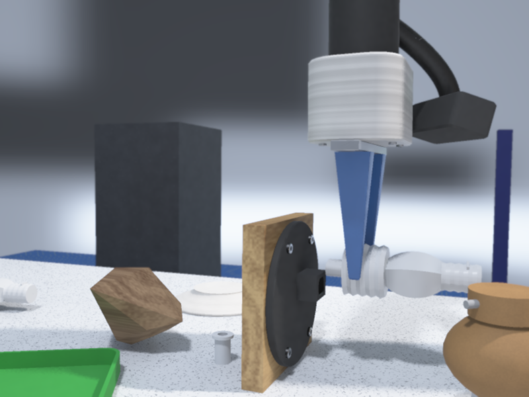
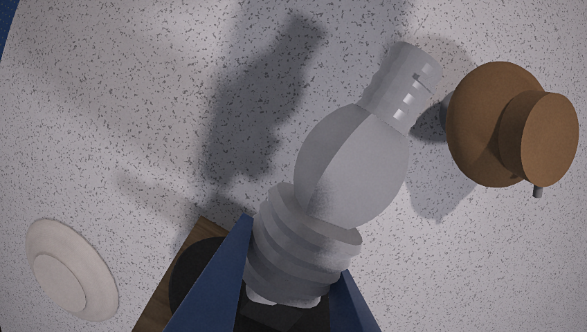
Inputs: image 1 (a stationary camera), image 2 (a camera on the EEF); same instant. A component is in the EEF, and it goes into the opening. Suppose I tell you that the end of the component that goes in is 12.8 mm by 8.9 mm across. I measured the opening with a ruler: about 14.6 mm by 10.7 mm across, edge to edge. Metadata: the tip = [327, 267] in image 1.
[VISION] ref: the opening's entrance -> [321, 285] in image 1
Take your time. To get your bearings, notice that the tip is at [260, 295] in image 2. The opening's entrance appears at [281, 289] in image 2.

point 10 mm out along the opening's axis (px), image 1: [336, 287]
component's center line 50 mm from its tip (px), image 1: [402, 273]
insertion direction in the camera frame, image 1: [-0.93, -0.03, 0.38]
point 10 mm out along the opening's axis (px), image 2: [294, 272]
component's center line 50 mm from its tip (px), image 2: [337, 186]
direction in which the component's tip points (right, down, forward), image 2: [-0.51, 0.83, 0.22]
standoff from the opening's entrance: 1.4 mm
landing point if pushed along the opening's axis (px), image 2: [259, 297]
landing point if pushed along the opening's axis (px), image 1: [325, 266]
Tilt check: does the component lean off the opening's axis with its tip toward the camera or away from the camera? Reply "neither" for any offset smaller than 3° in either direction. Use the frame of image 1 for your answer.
neither
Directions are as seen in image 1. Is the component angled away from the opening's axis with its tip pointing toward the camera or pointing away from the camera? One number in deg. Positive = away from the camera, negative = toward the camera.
-1
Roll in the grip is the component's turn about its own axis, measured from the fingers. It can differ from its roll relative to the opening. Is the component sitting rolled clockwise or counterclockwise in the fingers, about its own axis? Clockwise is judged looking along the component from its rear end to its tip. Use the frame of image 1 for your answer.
counterclockwise
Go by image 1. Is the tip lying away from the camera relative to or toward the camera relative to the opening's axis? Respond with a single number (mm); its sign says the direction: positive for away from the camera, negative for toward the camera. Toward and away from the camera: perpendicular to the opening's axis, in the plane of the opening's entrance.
6.6
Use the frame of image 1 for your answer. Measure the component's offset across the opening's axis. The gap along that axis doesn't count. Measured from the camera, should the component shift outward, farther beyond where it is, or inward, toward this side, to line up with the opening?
Inward
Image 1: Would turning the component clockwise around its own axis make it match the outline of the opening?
yes
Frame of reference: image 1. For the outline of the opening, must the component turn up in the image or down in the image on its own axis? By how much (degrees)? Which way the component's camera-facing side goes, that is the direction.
up, 18°
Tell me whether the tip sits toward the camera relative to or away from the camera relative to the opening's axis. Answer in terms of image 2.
toward
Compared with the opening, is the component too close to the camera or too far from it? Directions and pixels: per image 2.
Too close
